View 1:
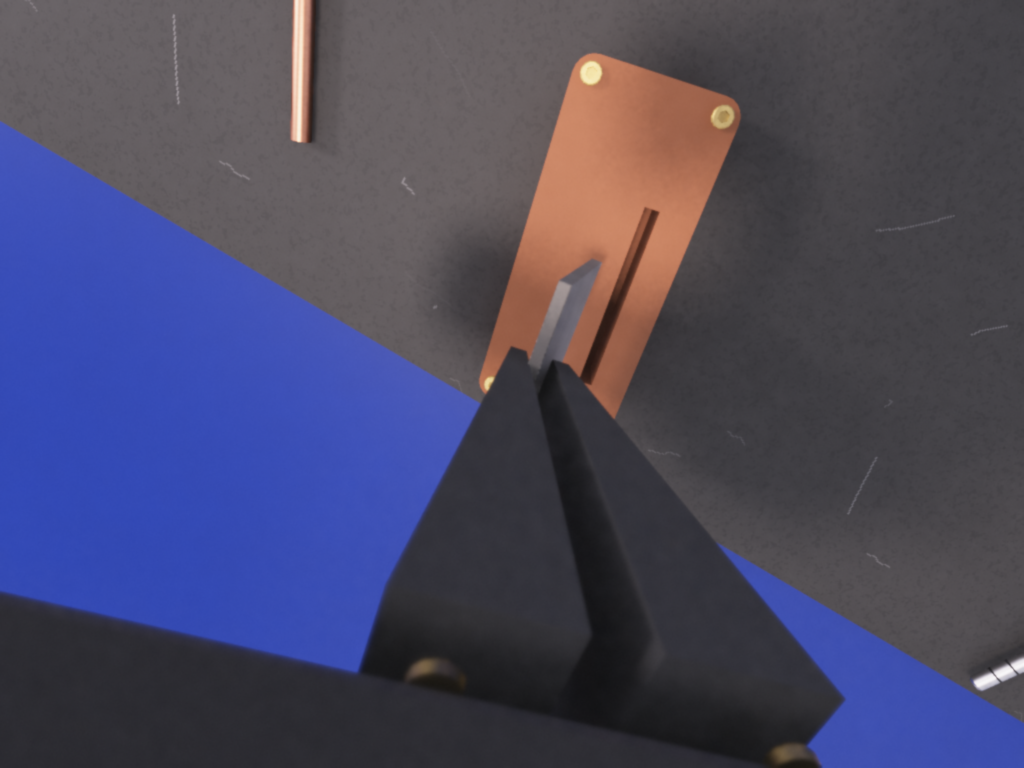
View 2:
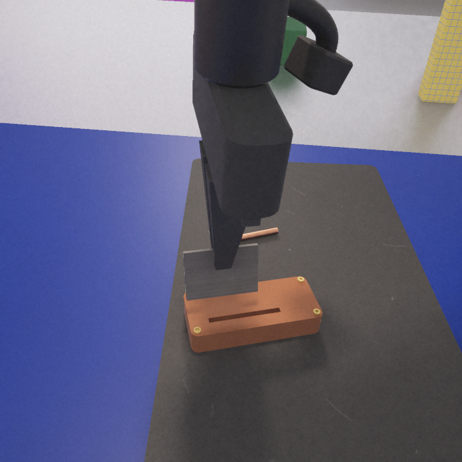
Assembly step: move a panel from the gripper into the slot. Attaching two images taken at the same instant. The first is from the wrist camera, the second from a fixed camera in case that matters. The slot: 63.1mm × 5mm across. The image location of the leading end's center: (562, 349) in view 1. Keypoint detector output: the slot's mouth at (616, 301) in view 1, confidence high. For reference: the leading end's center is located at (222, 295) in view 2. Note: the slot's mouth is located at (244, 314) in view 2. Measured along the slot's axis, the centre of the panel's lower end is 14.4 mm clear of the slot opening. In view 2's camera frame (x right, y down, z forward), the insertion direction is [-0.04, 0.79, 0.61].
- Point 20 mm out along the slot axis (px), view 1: (620, 317)
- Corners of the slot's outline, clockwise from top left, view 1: (644, 206), (659, 211), (591, 385), (578, 381)
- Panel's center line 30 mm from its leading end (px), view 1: (538, 376)
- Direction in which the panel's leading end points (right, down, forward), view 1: [0.30, -0.31, 0.90]
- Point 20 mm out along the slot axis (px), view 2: (246, 298)
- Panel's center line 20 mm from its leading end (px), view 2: (221, 275)
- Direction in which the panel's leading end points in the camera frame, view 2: [0.02, 0.89, 0.45]
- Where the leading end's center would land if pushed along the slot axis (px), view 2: (222, 306)
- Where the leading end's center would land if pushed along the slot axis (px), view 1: (563, 336)

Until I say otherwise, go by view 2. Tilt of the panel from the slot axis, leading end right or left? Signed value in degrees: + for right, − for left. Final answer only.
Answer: 3

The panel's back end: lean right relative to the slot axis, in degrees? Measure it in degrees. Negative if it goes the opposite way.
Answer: -3

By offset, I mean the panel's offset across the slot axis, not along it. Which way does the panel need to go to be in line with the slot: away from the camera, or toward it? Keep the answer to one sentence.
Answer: It needs to go toward the camera.

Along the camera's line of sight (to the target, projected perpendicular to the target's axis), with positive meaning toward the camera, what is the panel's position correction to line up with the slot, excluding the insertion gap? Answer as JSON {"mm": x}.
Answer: {"mm": 7.9}

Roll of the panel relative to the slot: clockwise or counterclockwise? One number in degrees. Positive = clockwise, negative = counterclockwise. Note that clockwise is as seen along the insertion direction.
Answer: 2

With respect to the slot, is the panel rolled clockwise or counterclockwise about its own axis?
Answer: Clockwise

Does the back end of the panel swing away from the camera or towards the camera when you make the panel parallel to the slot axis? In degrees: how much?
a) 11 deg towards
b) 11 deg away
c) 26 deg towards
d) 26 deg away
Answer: a

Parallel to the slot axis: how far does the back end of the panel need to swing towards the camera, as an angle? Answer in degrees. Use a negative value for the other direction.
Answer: 11

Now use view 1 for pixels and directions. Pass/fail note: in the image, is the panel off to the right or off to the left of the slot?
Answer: Off to the left

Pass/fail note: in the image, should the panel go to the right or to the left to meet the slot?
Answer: To the right
